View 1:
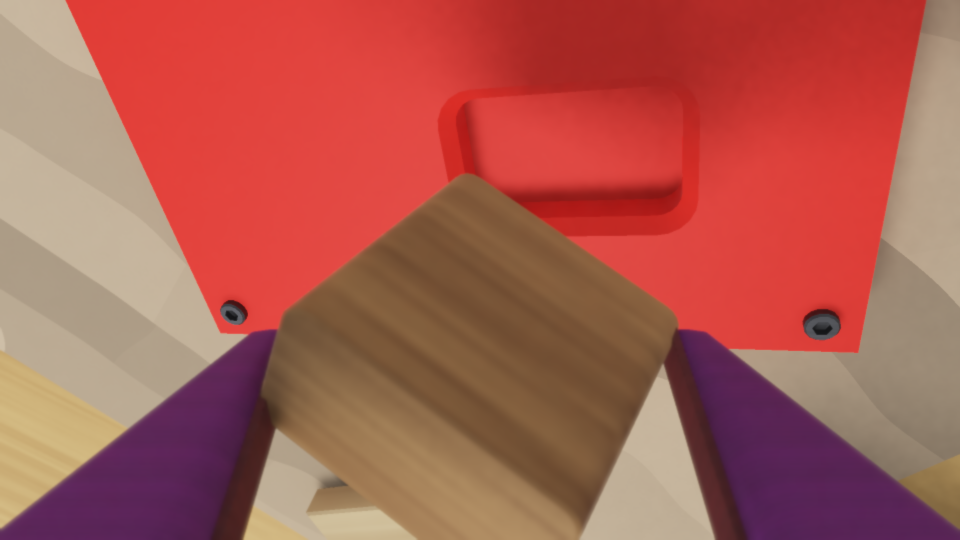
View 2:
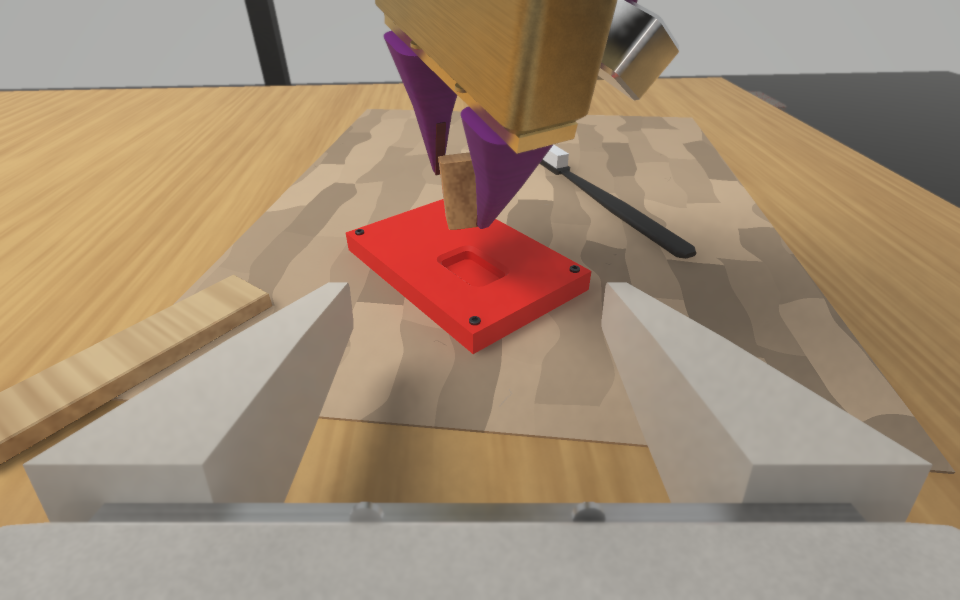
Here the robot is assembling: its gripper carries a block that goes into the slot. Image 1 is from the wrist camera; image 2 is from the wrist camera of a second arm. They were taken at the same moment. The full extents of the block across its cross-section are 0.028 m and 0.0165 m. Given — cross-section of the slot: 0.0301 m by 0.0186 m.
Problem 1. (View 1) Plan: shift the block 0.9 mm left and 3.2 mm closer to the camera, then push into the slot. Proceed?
No. Swing the block's tail end 15° right, pivoting on its leading end. Twist it 32° counterclockwise, as seen from its tail end. Then make that move, and guide it straight in.

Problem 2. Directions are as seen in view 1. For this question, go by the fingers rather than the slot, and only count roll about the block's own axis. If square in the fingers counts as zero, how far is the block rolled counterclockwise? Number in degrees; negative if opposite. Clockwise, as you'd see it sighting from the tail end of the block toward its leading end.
-24
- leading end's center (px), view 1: (539, 291)
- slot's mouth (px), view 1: (566, 164)
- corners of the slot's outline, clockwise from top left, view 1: (447, 105), (683, 90), (682, 222), (470, 226)
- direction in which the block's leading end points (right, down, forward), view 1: [0.47, -0.49, 0.74]
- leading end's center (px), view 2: (465, 220)
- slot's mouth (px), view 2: (472, 264)
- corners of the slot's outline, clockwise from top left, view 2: (437, 258), (468, 246), (508, 271), (477, 286)
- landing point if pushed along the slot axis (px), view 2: (466, 267)
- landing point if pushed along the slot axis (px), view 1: (567, 186)

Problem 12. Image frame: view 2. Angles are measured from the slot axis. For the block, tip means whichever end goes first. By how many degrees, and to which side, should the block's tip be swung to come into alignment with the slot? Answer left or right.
5 degrees, left

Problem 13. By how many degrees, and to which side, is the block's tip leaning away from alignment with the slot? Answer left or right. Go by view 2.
5 degrees, right
